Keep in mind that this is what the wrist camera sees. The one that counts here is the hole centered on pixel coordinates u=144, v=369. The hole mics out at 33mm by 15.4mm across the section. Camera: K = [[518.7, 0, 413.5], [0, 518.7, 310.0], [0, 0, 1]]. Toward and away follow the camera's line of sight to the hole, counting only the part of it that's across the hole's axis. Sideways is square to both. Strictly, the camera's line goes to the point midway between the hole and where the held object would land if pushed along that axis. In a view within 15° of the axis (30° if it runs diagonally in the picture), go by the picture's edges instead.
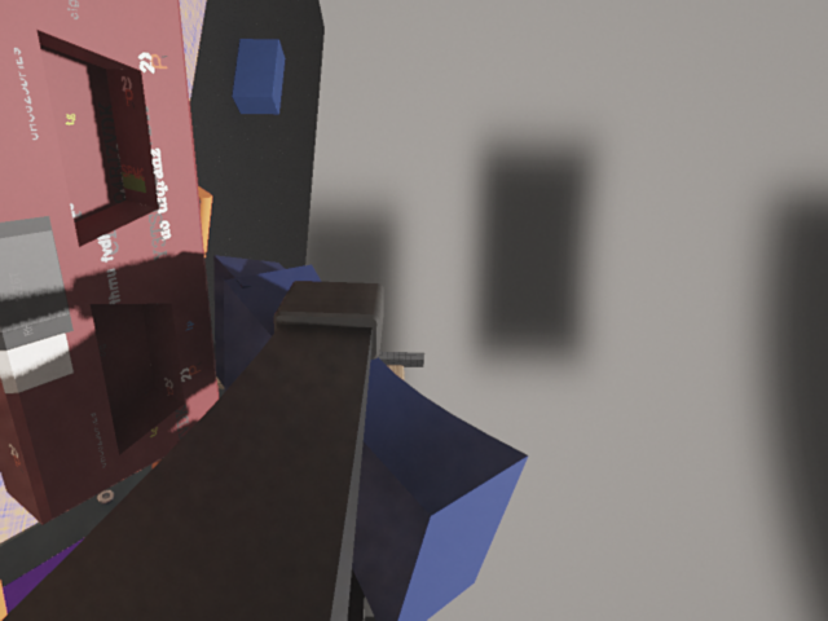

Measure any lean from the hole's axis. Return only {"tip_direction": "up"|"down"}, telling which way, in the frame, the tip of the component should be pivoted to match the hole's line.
{"tip_direction": "down"}
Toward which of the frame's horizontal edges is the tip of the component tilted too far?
Toward the top edge
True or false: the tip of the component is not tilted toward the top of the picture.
False
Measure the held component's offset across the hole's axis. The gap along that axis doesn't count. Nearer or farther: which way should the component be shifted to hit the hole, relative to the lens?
Nearer
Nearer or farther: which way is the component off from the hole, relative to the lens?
Farther
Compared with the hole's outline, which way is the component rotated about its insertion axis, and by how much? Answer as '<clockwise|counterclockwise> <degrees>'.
counterclockwise 2
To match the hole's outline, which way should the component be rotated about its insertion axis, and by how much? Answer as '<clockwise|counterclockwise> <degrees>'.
clockwise 2
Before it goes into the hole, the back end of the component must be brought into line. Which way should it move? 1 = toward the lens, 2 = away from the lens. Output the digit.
2
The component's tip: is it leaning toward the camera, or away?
away
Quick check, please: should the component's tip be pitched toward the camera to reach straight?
Yes
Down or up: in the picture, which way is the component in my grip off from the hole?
up
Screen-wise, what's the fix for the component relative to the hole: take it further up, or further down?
Take it further down on the screen.
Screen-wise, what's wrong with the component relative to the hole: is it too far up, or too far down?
It's too far up on the screen.
